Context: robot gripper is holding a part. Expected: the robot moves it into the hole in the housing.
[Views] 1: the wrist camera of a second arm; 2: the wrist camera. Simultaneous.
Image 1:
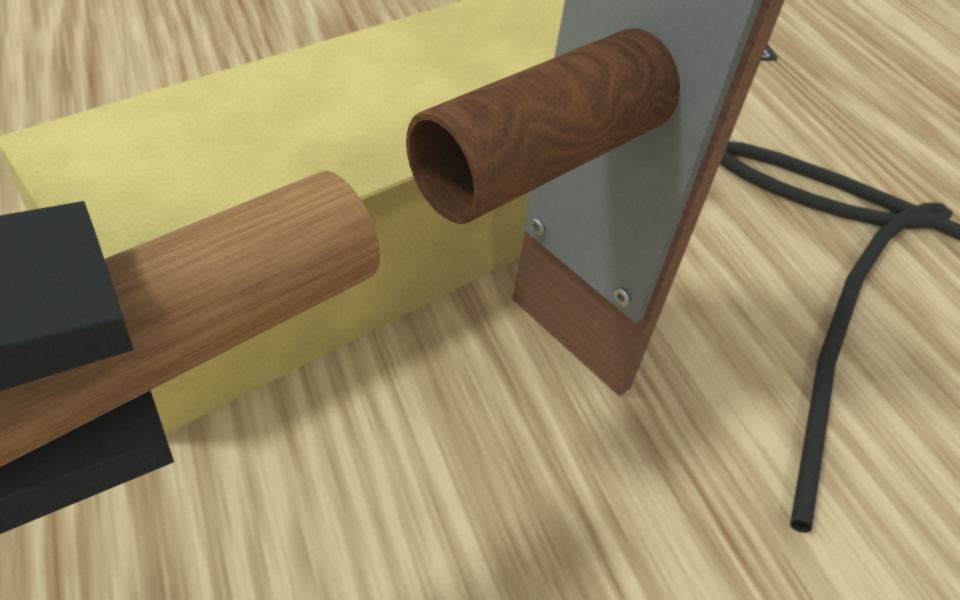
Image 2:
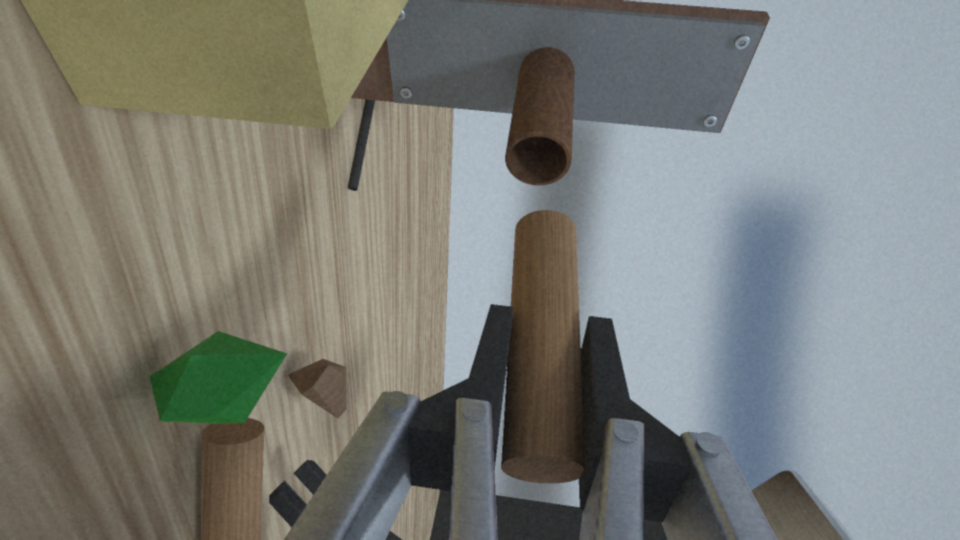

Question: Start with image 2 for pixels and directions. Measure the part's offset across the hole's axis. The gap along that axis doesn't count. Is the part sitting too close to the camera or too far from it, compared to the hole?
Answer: Too far
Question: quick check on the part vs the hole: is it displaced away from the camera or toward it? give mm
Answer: away from the camera, 6.5 mm
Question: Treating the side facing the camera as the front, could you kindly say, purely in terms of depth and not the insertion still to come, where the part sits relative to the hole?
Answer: Behind it
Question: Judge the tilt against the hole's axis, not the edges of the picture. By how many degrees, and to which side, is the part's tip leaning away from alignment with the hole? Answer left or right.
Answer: 3 degrees, left
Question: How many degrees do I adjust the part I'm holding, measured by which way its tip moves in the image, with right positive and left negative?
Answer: 3°
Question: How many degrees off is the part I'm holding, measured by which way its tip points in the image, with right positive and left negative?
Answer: -3°
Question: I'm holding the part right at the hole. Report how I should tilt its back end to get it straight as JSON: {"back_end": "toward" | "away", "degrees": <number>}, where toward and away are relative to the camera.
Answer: {"back_end": "toward", "degrees": 2}
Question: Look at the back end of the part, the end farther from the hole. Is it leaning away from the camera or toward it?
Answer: Away
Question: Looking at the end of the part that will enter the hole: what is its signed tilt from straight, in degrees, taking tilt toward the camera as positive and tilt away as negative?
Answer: 2°
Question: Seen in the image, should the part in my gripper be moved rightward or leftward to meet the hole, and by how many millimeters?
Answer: Leftward, 4.1 mm
